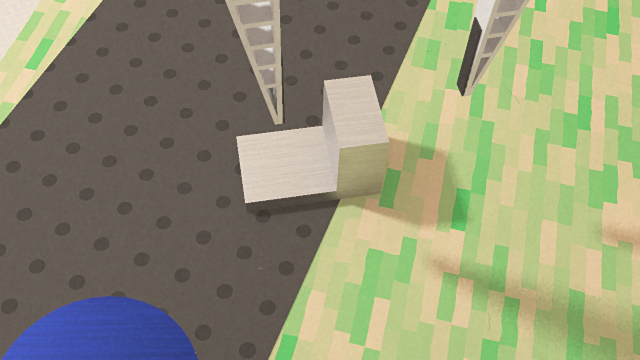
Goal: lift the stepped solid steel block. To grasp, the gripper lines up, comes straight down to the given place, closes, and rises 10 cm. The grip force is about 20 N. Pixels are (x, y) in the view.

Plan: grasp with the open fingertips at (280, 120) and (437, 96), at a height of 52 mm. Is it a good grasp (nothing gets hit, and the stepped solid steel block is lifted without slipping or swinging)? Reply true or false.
false
